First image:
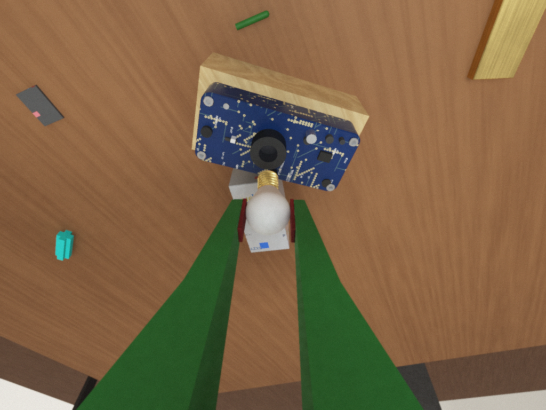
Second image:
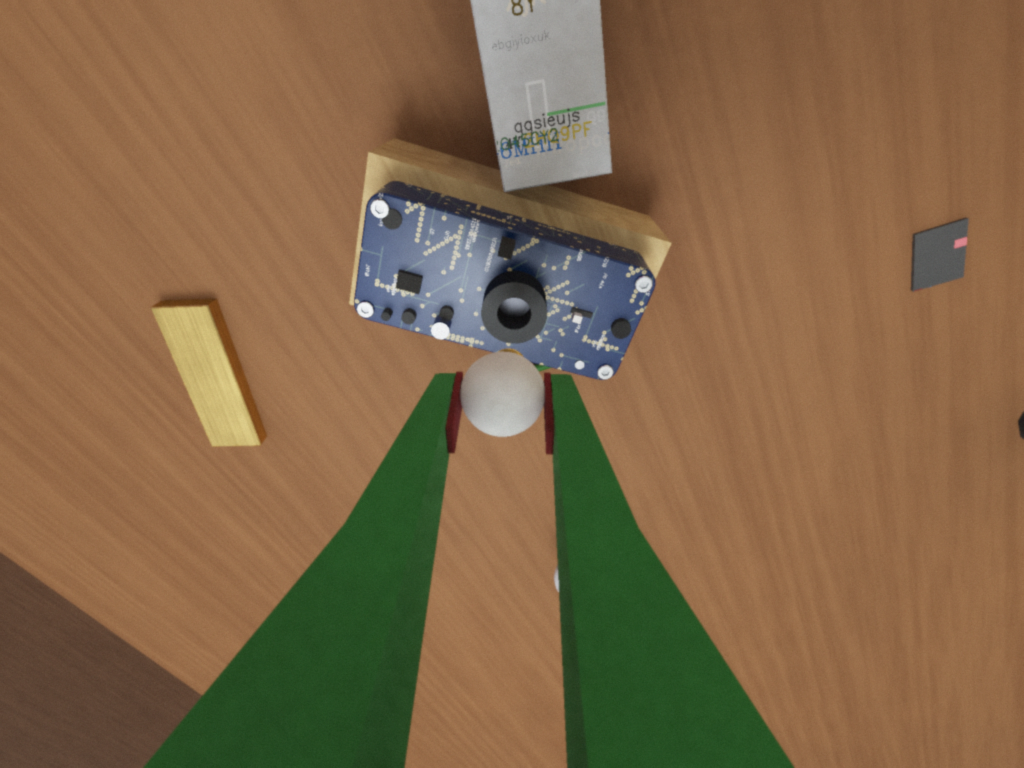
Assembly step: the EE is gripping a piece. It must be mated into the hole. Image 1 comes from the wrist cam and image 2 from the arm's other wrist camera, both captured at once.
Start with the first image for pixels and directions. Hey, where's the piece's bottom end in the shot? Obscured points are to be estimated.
x=268, y=177

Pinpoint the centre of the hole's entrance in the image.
x=268, y=154

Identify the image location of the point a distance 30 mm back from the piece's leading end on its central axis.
x=268, y=218

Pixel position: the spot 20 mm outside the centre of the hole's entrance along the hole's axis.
x=267, y=169

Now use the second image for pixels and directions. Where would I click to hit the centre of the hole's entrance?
x=514, y=314

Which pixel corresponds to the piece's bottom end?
x=508, y=364

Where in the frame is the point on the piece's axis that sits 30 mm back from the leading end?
x=501, y=399

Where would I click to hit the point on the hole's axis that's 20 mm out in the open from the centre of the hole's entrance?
x=513, y=337

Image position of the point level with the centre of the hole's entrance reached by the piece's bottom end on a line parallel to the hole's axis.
x=511, y=321

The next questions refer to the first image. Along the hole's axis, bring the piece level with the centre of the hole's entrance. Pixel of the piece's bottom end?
x=269, y=149

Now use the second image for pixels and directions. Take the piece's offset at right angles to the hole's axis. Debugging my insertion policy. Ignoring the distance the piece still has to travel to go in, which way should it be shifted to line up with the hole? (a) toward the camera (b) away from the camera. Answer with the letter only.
a

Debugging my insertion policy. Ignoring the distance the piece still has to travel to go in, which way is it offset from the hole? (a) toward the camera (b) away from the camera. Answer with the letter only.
b

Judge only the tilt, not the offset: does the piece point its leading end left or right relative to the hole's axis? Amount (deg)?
Right, 3°

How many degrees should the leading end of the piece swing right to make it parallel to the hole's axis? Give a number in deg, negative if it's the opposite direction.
-3

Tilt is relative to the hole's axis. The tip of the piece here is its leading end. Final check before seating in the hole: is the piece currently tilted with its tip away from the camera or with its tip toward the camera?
It is tilted with its tip 11° away from the camera.
